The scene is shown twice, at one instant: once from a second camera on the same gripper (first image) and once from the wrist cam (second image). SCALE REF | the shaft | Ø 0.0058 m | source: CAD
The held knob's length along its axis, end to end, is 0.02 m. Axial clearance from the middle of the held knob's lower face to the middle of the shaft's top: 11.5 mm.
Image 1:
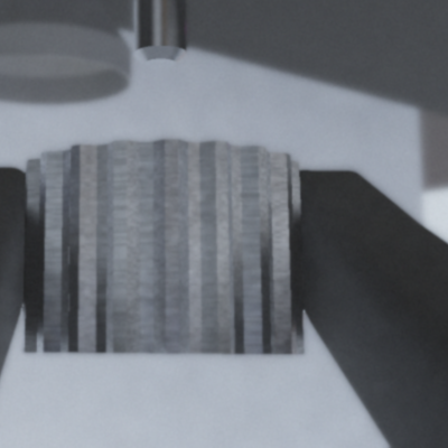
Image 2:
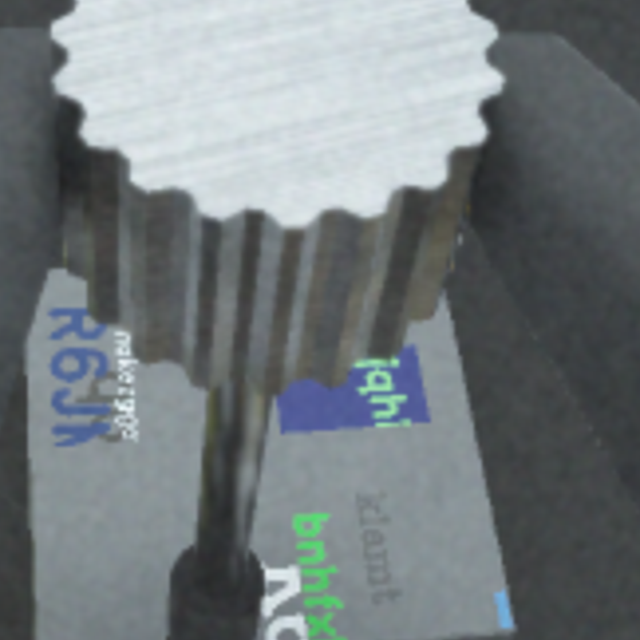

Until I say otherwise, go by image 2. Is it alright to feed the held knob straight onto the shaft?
Yes. It's lined up and straight, so slide it straight on.
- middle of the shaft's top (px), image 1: [160, 63]
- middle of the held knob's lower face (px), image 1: [160, 167]
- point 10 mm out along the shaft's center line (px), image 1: [160, 153]
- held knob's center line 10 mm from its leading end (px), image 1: [161, 261]
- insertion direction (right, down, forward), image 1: [0.01, -0.98, 0.17]
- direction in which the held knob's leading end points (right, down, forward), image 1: [0.01, -0.98, 0.17]
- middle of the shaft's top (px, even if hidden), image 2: [249, 312]
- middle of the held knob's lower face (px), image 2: [258, 226]
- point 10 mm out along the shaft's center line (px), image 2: [257, 238]
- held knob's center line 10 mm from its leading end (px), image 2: [268, 139]
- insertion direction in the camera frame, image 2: [-0.02, 0.68, 0.73]
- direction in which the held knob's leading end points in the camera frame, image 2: [-0.02, 0.68, 0.73]
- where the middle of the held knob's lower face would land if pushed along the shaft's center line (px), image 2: [249, 312]
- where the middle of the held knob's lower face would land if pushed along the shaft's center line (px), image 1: [160, 63]
